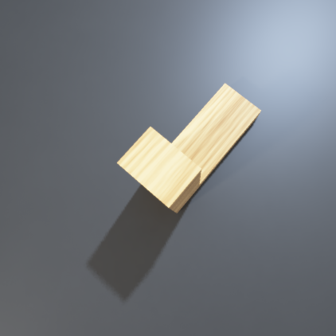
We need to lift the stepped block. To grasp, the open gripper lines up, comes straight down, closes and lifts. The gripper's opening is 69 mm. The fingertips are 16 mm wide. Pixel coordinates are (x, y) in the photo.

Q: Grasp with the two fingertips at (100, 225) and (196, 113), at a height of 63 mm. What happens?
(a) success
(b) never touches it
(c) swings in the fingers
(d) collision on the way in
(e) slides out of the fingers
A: a
